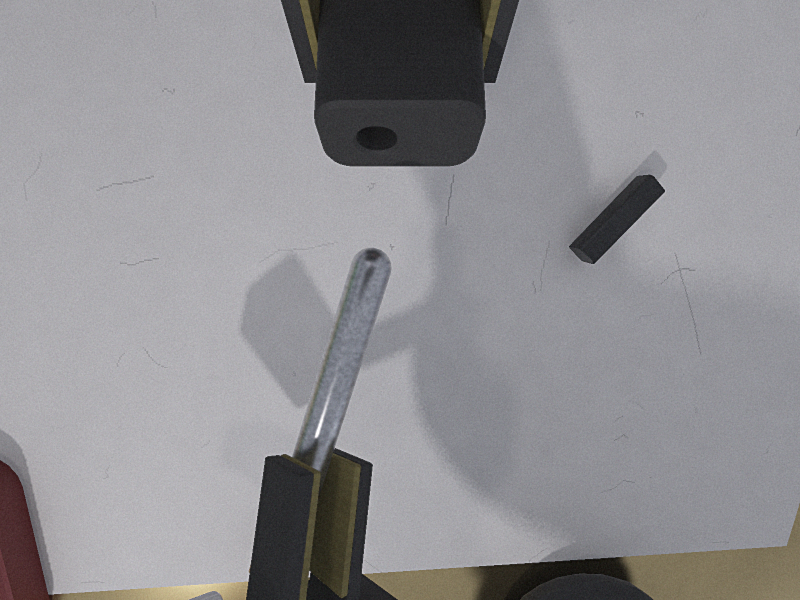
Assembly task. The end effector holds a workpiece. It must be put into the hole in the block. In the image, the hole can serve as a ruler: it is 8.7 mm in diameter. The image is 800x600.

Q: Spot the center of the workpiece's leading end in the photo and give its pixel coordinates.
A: (377, 248)

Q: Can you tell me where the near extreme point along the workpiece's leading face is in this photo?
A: (376, 248)

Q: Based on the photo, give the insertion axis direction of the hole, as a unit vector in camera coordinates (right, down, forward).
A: [0.00, -0.98, 0.21]

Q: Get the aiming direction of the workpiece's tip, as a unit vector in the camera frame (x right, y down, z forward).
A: [0.31, -0.94, -0.14]

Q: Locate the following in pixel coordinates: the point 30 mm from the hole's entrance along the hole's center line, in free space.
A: (374, 281)

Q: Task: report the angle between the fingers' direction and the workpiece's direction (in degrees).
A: 20°

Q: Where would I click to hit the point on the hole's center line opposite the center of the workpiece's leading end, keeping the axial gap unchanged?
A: (375, 242)

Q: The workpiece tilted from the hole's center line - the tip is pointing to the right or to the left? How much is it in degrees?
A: Right, 17°

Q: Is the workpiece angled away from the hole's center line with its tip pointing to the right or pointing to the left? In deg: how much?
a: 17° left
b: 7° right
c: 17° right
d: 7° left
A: c

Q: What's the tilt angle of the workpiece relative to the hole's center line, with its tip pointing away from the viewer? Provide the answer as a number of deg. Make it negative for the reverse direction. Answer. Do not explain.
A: -22

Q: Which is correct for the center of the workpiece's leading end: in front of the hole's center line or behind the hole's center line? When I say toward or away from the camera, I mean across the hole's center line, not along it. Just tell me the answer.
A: Behind

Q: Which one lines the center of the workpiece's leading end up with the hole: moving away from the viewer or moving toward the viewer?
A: Toward

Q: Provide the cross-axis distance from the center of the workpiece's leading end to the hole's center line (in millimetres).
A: 3.5 mm
